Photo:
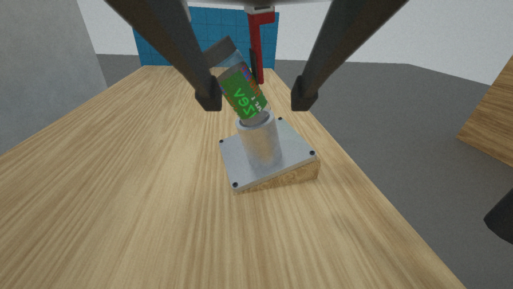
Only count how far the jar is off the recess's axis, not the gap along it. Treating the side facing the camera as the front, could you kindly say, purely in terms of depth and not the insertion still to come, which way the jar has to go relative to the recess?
Toward the back
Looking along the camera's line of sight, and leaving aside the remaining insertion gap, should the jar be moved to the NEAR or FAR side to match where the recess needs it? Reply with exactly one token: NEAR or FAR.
FAR
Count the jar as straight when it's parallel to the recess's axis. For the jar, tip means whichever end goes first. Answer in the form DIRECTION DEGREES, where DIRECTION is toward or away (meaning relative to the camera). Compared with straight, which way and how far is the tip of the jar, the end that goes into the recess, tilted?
toward 3
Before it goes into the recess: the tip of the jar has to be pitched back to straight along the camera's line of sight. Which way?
Away from the lens
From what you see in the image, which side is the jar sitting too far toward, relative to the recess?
The right
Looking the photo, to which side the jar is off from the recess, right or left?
Right
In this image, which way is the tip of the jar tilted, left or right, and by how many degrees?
Right, 16 degrees
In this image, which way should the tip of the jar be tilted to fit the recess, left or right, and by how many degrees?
Left, 16 degrees
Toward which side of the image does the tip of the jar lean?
Right
